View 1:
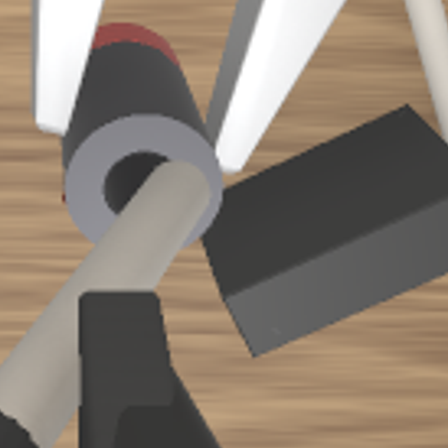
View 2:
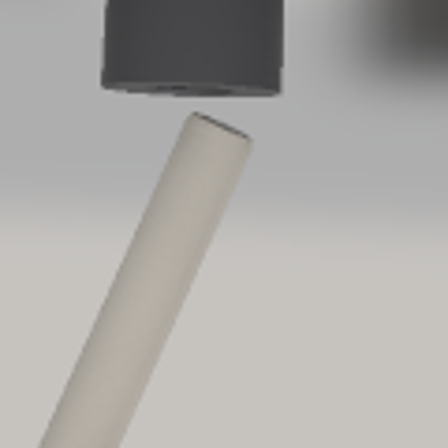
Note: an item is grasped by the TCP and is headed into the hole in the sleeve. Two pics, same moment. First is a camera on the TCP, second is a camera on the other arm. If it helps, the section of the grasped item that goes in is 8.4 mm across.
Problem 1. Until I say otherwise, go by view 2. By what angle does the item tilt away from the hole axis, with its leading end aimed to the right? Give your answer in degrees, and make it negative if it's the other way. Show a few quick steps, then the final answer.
Leading end at (222, 125)
30 mm back along its center line: (114, 366)
If it were straight, that would be at (213, 402)
The difference has a component of 101.2 px to the left
At about 8.94 px/mm, that's 101.2 / 8.94 = 11.3 mm
Its rear end leans asin(11.3 / 30) = 22° that way, so its leading end points to the right
So: 22

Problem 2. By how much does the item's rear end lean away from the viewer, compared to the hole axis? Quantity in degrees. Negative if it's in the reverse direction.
8

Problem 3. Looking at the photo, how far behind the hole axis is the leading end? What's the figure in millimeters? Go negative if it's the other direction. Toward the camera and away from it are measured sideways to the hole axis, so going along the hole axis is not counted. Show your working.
View 2: leading end at (222, 125), hole at (191, 90)
View 1: leading end at (181, 186), hole at (143, 188)
Let g be the gap along the axis, d the offset away from view 2's camera, and s the offset to the right in view 2
s ≈ 3.9 mm
In view 2 it looks 3.9 mm out along the axis: 1.0 g + 0.08 d = 3.9
In view 1 it looks 0.9 mm out along the axis: 0.42 g + 0.8 d + 0.43 s = 0.9
Solving: g = 4.2 mm, d = -3.2 mm
So: -3.2
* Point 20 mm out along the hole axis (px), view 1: (159, 256)
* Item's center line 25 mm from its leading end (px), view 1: (119, 274)
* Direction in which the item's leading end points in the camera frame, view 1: [0.42, -0.32, 0.85]
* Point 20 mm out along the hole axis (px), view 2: (184, 264)
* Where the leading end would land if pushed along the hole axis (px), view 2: (224, 89)
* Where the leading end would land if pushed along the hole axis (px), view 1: (177, 174)
